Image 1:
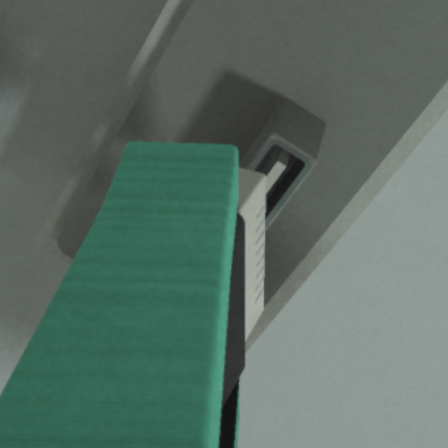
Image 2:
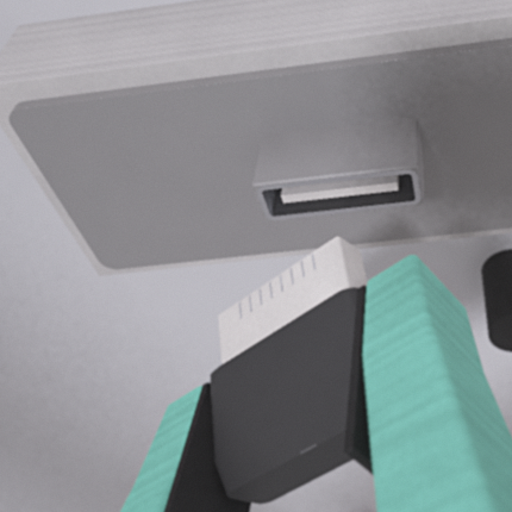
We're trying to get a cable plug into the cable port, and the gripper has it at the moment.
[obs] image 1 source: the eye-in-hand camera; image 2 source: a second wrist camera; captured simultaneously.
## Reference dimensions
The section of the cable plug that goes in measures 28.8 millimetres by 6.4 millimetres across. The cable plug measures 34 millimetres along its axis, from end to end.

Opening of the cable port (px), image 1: (249, 209)
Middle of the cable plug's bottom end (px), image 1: (246, 241)
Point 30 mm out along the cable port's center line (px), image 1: (213, 306)
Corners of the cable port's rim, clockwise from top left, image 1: (274, 142), (307, 163), (228, 269), (197, 250)
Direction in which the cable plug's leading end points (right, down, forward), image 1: [0.35, -0.55, 0.76]
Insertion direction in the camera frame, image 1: [0.14, -0.50, 0.85]
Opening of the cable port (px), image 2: (339, 195)
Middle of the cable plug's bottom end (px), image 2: (287, 283)
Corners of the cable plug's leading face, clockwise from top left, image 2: (216, 315), (337, 234), (361, 250), (242, 326)
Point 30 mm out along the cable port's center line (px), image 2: (329, 313)
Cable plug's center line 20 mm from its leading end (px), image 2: (301, 381)
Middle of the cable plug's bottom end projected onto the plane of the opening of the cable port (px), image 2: (298, 201)
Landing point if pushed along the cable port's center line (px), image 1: (270, 177)
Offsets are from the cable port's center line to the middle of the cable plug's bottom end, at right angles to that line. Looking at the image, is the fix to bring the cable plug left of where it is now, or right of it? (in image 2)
The fix is to bring it right.
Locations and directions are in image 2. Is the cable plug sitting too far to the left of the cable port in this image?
Yes
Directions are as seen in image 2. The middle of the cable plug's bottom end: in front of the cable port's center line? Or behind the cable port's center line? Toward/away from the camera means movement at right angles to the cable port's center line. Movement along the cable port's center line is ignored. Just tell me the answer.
Behind
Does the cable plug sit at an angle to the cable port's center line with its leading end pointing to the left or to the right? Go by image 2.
Left
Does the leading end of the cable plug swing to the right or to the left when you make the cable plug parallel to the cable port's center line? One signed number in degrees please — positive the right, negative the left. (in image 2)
12
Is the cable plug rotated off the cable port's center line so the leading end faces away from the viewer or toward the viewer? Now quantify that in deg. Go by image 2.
4° toward
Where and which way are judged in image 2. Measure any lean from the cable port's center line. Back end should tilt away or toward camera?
toward
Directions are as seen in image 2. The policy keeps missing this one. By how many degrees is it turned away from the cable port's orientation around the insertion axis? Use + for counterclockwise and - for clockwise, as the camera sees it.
28°
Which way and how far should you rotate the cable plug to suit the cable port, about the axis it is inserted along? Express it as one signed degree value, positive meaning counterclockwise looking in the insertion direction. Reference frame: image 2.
-28°
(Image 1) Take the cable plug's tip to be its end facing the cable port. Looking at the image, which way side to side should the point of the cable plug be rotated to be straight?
Left
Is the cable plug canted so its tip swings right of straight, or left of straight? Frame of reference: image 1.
Right
